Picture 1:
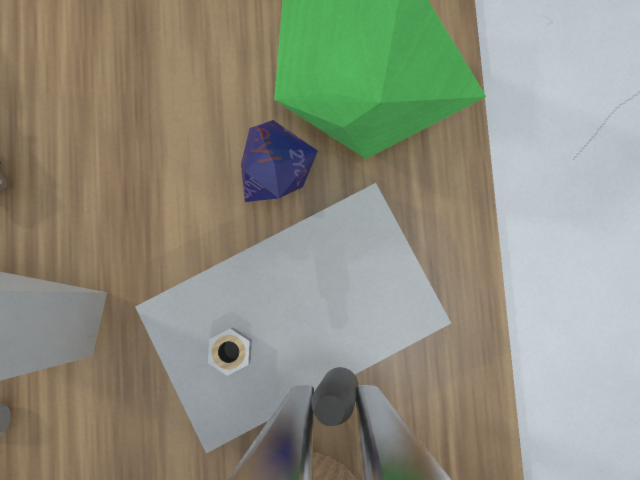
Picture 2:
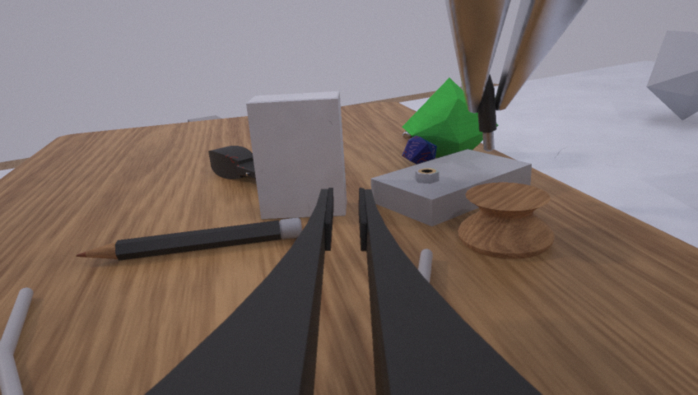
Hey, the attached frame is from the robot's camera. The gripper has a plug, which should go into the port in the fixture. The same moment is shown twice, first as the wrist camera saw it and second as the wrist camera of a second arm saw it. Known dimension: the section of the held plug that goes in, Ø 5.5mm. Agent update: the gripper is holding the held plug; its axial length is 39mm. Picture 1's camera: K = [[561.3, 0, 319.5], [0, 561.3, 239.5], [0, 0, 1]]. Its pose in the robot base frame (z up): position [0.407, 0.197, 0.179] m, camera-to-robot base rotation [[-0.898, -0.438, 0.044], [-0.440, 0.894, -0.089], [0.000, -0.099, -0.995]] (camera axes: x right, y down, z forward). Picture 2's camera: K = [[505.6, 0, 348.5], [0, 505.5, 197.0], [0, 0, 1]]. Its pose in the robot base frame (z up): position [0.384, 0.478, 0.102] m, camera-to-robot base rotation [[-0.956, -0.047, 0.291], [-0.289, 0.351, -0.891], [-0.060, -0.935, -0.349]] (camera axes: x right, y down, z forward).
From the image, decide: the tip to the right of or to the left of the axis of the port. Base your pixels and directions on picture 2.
Right
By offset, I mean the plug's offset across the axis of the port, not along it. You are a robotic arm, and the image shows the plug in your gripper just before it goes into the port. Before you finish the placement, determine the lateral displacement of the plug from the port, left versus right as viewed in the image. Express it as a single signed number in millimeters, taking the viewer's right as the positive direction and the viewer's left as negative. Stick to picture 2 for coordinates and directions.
+32 mm
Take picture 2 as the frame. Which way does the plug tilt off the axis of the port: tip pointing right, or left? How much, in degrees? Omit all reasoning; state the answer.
6 degrees right
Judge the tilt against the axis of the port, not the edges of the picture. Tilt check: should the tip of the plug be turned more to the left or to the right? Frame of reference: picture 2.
left
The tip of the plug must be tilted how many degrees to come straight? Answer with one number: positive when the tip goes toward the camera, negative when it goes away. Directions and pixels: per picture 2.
+3°
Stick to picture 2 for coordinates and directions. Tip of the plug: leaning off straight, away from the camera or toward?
Away
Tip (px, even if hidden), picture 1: (343,378)
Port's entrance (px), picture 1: (228,352)
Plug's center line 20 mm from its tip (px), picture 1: (337,392)
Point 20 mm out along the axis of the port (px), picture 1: (215,360)
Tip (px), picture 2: (489,150)
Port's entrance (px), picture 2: (427,171)
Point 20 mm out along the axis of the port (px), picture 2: (426,134)
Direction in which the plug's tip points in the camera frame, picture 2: [0.17, 0.91, 0.37]
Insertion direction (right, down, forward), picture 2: [0.06, 0.94, 0.35]
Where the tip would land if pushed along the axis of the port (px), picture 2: (488,167)
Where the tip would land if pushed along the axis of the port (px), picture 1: (342,373)
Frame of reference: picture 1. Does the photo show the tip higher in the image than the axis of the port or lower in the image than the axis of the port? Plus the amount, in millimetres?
6 mm lower
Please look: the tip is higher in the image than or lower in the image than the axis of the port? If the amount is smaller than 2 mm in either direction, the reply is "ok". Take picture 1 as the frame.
Lower
